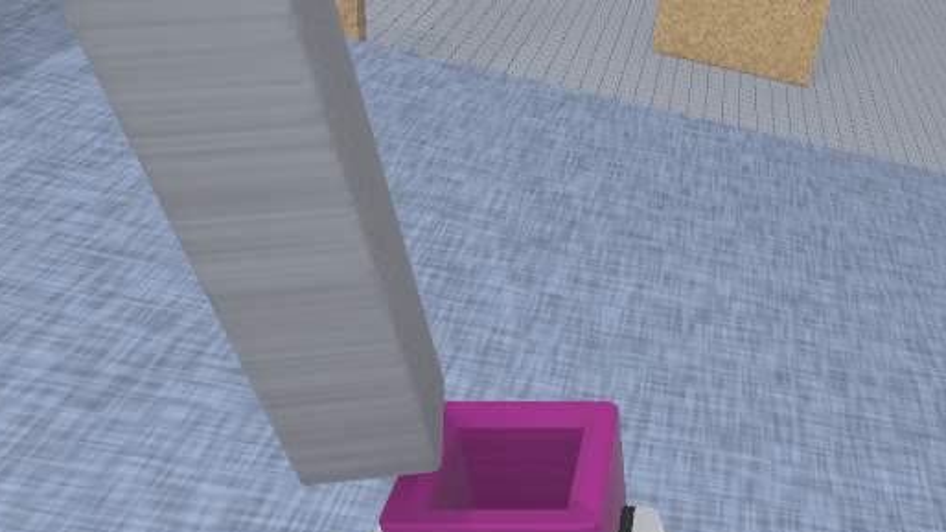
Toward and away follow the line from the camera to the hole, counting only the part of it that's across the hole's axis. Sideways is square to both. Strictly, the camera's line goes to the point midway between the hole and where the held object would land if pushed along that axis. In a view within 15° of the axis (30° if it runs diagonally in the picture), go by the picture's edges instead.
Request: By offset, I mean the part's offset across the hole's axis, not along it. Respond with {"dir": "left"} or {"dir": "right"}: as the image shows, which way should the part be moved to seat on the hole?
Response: {"dir": "right"}

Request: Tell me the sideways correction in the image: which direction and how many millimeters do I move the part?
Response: Right, 13.2 mm

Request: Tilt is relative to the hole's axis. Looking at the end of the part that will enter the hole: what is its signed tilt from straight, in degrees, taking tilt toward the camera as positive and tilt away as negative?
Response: -10°

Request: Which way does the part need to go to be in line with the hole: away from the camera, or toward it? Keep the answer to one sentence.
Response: It needs to go toward the camera.

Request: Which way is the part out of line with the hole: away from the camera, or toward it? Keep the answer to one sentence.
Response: It is out of line away from the camera.

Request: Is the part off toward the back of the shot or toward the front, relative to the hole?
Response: Toward the back

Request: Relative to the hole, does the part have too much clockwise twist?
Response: No.

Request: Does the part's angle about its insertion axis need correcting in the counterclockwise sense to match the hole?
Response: No.

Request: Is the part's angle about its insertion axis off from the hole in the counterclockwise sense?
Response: Yes.

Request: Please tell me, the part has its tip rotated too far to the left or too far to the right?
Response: Too far to the right.

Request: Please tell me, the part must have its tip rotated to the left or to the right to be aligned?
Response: To the left.

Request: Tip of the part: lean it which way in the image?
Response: Left
